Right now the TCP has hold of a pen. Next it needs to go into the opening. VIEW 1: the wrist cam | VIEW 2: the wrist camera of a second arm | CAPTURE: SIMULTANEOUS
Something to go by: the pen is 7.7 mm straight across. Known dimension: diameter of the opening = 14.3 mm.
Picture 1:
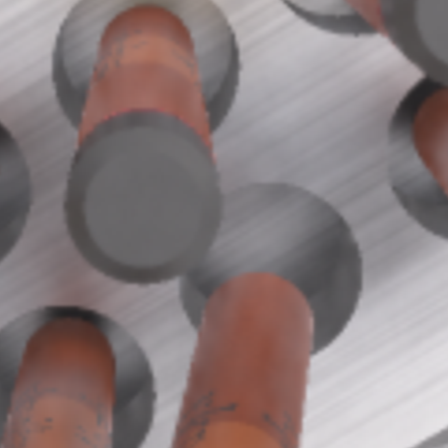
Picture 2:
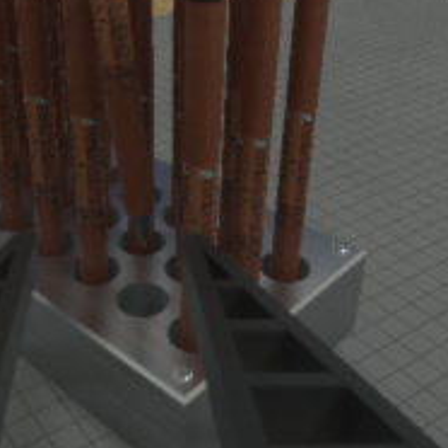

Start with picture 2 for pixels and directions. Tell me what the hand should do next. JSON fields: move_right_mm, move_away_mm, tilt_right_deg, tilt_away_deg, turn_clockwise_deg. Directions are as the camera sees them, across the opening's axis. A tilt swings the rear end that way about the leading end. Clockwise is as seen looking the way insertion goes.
{"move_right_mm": -0.9, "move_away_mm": -1.2, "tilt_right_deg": 6, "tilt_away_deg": -3, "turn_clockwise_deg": 0}
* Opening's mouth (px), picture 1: [269, 275]
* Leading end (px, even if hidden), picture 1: [264, 288]
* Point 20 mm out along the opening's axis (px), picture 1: [279, 312]
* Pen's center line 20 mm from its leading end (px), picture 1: [252, 357]
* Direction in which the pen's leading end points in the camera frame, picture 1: [0.05, -0.29, 0.96]
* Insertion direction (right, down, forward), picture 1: [-0.03, -0.19, 0.98]
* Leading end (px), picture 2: [144, 247]
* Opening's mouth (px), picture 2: [142, 299]
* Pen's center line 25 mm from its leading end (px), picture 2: [131, 158]
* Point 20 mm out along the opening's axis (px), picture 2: [141, 235]
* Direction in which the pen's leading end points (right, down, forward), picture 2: [0.13, 0.88, 0.45]
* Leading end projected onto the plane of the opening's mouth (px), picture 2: [145, 296]
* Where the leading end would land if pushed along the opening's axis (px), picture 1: [257, 260]
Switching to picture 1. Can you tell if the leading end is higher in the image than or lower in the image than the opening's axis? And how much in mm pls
1 mm higher
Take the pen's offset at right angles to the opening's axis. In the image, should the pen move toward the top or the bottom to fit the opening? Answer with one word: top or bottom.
bottom
